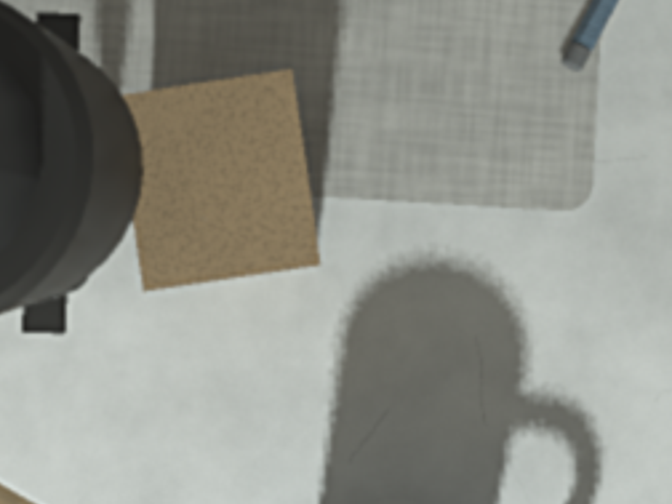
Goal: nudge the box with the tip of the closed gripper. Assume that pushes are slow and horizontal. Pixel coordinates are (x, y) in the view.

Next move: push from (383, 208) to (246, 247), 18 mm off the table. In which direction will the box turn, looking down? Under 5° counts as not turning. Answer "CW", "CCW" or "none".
CW
